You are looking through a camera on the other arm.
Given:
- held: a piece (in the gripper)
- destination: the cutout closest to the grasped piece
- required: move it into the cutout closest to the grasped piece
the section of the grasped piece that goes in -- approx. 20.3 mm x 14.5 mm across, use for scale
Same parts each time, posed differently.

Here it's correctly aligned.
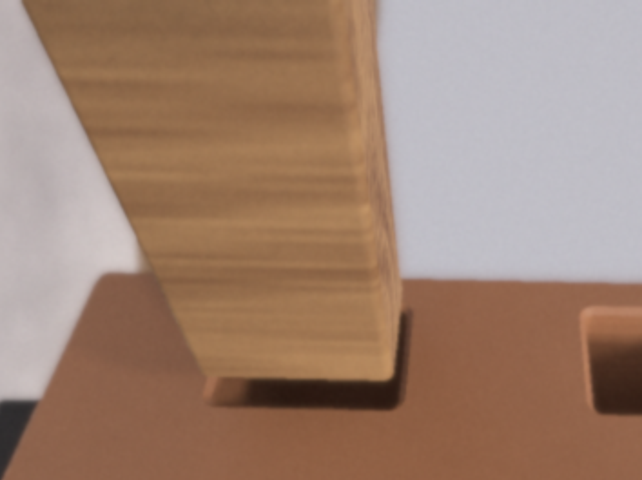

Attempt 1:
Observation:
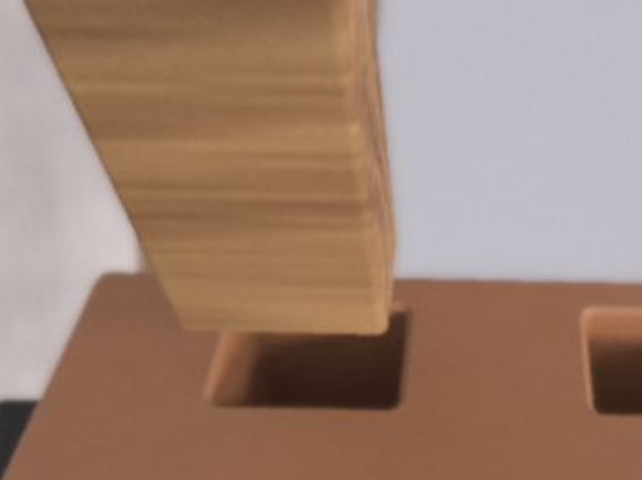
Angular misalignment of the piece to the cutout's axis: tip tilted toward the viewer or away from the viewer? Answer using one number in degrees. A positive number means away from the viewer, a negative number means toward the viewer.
0
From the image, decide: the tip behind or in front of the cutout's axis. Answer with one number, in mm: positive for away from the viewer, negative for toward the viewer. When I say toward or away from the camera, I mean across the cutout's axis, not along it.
+0.2
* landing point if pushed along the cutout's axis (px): (312, 350)
